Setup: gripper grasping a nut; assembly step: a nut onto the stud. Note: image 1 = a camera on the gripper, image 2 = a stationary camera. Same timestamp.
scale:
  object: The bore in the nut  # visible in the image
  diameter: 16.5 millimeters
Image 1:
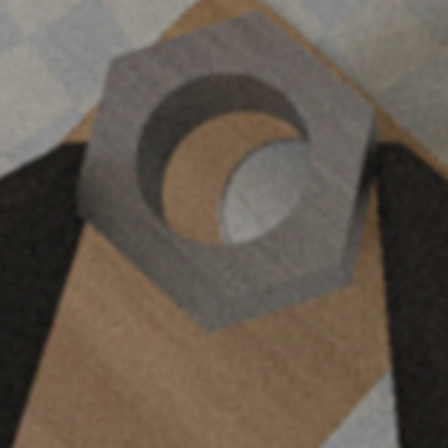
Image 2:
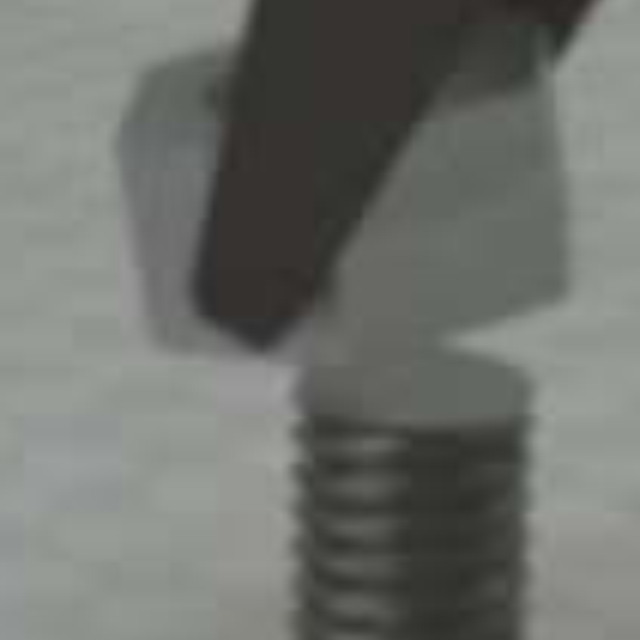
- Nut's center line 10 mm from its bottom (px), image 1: [228, 166]
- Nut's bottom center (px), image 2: [366, 282]
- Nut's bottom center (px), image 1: [242, 190]
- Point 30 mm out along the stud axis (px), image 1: [303, 182]
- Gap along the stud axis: 7.4 mm
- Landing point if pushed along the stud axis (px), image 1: [242, 196]
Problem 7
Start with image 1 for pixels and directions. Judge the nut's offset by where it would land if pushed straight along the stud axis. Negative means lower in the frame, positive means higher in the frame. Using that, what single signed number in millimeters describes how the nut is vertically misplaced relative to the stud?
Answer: +1.4 mm
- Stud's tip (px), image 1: [292, 209]
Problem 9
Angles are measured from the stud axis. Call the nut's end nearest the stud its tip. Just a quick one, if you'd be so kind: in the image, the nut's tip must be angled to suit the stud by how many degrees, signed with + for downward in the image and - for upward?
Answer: -8°
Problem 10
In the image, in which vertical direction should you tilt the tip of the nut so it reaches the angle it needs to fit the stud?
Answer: Up
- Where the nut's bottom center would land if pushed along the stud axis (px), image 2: [364, 395]
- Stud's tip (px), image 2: [414, 376]
